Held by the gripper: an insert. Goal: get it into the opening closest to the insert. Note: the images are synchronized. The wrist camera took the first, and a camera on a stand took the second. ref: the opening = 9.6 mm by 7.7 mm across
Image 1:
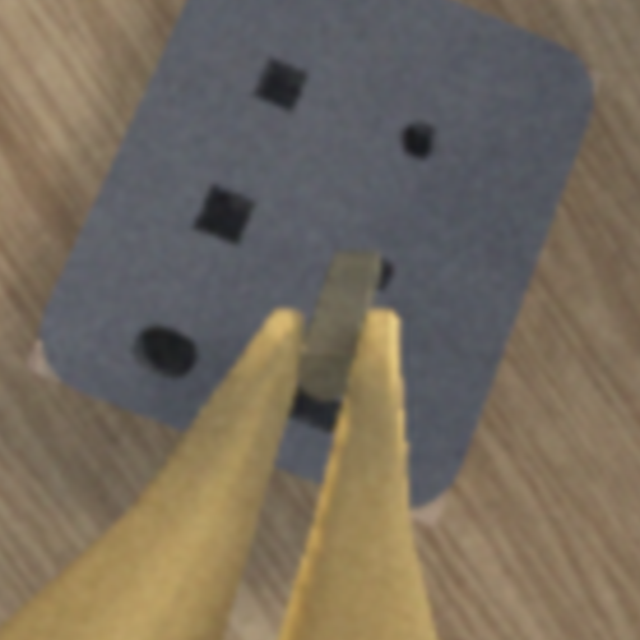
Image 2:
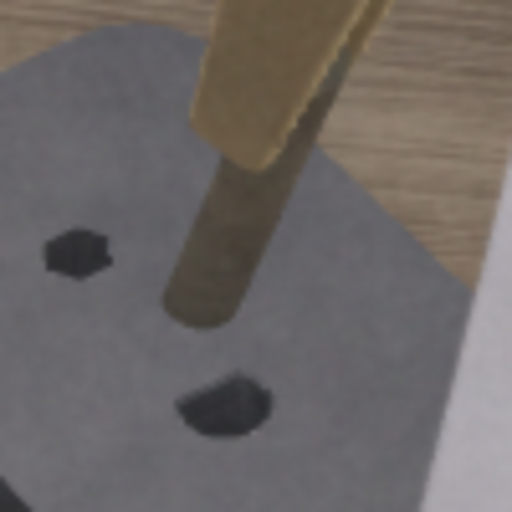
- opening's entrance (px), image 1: (367, 271)
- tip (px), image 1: (356, 263)
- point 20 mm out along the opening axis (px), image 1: (372, 268)
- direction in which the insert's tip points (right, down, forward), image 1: [0.00, -0.17, 0.99]
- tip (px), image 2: (199, 292)
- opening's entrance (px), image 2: (224, 403)
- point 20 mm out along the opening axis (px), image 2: (223, 267)
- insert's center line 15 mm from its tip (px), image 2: (230, 221)
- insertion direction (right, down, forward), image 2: [0.12, 0.64, 0.76]
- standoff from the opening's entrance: 18.3 mm
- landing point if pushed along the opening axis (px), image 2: (200, 415)
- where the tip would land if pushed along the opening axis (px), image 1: (352, 265)
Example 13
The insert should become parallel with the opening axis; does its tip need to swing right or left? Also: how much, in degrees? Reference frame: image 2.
12 deg right
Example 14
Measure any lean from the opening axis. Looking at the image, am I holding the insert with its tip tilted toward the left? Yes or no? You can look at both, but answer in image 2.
Yes
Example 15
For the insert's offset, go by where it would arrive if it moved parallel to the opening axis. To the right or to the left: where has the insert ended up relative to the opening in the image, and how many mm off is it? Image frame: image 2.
To the left, 2.5 mm
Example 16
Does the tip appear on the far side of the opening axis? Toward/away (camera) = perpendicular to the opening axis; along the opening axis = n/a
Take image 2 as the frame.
no
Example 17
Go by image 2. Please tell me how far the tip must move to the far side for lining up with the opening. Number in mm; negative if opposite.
1.8
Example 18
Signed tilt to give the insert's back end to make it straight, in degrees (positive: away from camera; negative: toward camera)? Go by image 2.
+17°
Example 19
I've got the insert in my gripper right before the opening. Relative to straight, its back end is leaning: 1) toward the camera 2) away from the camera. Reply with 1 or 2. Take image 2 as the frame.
1
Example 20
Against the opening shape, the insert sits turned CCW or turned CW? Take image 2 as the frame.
CCW
